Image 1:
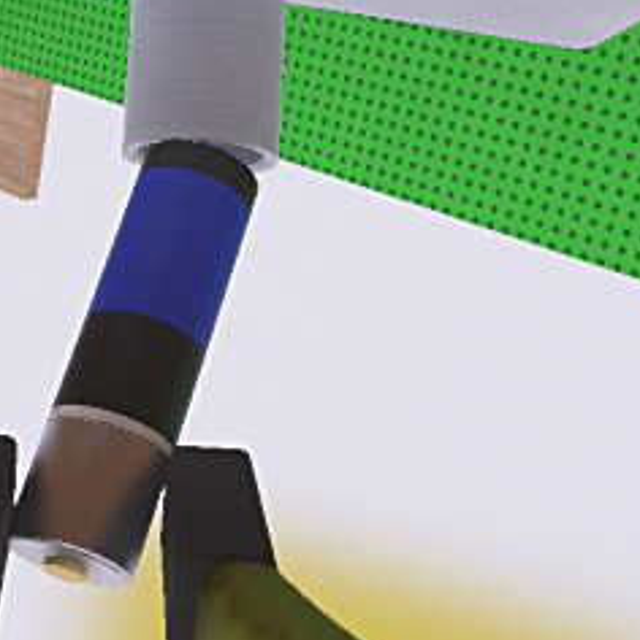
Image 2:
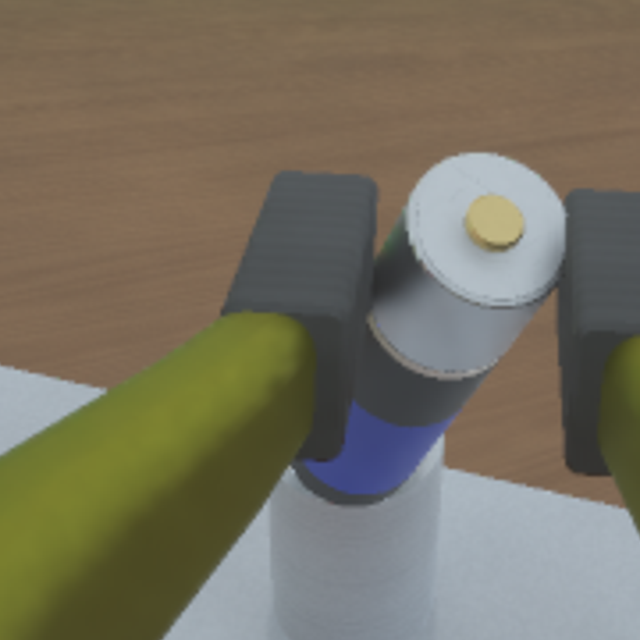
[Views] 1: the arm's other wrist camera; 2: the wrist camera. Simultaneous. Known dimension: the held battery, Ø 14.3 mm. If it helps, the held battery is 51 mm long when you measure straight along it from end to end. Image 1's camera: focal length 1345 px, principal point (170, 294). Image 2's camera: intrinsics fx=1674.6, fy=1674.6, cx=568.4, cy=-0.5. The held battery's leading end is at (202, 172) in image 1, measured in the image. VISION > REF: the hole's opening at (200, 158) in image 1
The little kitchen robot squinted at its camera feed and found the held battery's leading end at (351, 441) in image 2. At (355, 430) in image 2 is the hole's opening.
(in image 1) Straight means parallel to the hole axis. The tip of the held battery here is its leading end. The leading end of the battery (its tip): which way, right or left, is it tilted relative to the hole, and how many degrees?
Right, 14°
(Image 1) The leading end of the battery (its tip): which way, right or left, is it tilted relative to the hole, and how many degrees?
Right, 14°
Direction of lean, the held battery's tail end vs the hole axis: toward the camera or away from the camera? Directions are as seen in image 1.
Toward
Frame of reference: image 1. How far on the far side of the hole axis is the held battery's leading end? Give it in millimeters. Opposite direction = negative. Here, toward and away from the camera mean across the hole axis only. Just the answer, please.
-3.3
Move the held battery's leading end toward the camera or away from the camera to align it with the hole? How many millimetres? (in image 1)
Away, 3.3 mm
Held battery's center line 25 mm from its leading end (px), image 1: (139, 354)
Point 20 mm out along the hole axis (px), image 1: (190, 319)
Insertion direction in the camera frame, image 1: [0.06, -0.99, 0.15]
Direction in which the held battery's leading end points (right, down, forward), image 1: [0.29, -0.86, 0.42]
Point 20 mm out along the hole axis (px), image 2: (356, 304)
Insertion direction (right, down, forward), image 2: [-0.08, 0.79, 0.61]
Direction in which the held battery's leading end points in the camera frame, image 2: [-0.33, 0.55, 0.76]
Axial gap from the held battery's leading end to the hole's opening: 2.5 mm
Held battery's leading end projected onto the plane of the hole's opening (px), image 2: (350, 456)
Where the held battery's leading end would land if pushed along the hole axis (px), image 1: (203, 151)
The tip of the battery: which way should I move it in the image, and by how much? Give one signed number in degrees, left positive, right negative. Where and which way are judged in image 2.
-13°
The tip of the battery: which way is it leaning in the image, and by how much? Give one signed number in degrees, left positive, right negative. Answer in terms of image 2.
13°
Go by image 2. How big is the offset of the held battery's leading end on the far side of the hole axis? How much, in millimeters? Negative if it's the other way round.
-3.3
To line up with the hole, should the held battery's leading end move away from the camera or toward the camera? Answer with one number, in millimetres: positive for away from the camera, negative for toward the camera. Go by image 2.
3.3
